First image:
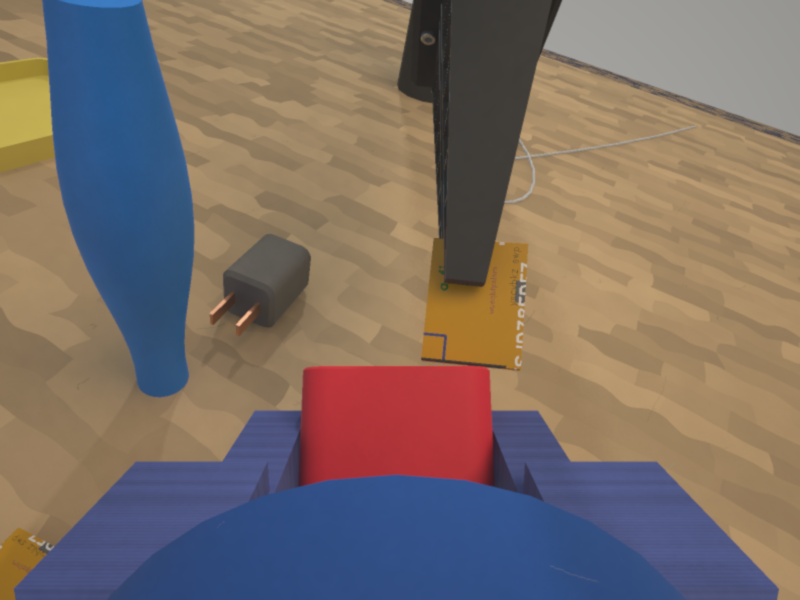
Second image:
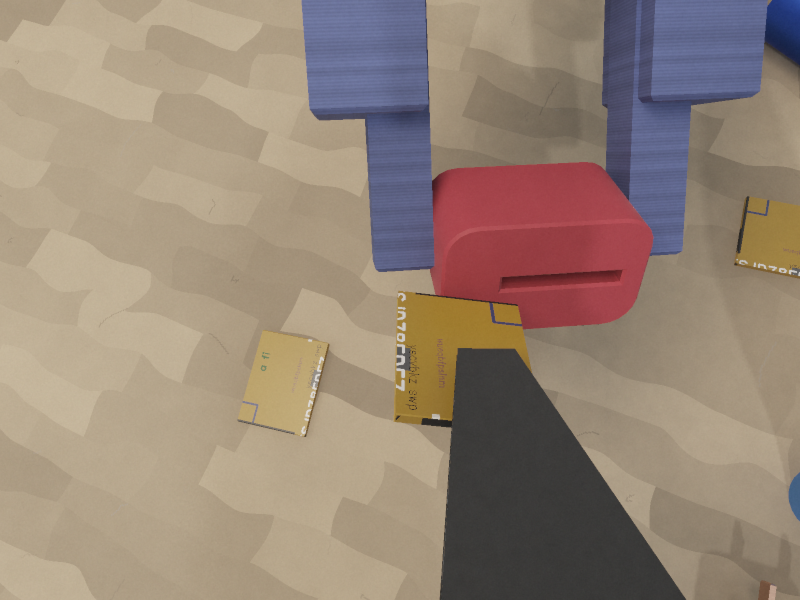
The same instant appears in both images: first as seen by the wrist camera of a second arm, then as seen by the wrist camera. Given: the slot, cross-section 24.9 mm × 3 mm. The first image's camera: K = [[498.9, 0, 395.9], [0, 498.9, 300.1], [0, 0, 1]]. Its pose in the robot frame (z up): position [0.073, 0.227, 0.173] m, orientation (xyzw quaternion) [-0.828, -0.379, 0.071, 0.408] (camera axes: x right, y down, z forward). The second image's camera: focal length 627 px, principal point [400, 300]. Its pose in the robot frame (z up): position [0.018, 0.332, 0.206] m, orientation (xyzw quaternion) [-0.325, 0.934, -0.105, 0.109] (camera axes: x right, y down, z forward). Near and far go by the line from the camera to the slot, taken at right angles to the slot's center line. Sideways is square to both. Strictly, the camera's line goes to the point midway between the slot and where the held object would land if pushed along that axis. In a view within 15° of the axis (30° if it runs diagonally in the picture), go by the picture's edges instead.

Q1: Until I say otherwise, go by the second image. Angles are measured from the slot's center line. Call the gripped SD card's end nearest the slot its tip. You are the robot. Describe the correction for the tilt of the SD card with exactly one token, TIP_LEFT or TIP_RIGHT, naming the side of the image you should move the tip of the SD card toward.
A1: TIP_LEFT

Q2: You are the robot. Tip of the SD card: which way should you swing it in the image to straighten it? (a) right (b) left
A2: b

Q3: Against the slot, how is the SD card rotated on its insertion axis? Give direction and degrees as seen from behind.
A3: Clockwise 8°

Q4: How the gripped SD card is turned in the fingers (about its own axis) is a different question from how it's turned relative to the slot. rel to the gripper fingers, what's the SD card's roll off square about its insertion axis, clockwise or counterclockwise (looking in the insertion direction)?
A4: clockwise

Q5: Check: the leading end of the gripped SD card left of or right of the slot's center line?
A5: Left

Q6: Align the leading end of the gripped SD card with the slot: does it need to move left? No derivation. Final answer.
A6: No
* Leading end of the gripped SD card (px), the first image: [470, 365]
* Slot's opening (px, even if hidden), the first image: [380, 371]
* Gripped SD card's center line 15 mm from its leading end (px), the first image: [474, 305]
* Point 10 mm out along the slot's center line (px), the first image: [381, 329]
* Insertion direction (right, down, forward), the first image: [0.00, 0.98, -0.22]
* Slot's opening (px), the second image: [562, 281]
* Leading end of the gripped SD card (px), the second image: [457, 301]
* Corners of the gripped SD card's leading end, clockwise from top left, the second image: [398, 289], [517, 303], [514, 311], [397, 298]
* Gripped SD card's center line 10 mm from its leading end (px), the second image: [460, 334]
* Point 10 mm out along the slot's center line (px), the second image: [578, 312]
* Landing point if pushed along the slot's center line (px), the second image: [456, 296]
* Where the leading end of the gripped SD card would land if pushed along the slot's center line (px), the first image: [470, 371]

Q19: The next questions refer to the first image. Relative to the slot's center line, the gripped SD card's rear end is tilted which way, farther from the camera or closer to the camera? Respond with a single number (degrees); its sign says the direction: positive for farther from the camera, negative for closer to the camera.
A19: 0

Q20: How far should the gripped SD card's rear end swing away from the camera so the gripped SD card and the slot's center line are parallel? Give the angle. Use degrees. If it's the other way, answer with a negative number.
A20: 0

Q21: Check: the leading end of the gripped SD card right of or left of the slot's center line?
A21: Right
